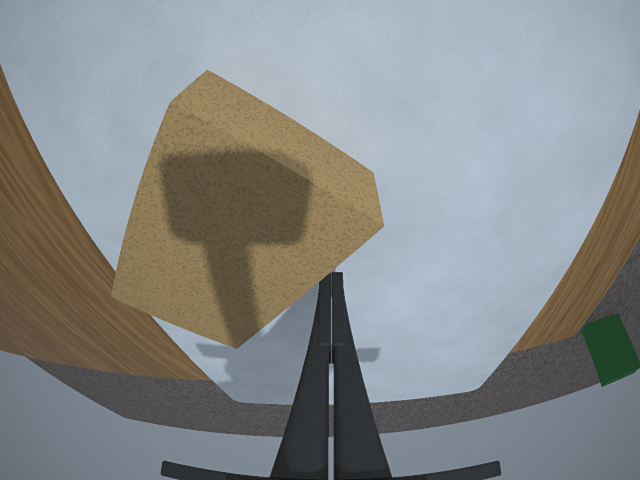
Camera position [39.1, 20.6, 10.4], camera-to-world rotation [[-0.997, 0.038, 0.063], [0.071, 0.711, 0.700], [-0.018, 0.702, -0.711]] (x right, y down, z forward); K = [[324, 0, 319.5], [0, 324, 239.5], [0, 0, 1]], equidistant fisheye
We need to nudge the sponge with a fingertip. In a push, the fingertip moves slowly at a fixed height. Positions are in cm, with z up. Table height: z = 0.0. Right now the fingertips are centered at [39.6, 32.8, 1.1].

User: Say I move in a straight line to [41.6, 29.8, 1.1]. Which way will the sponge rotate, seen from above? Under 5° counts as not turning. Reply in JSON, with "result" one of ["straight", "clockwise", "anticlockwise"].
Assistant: {"result": "anticlockwise"}
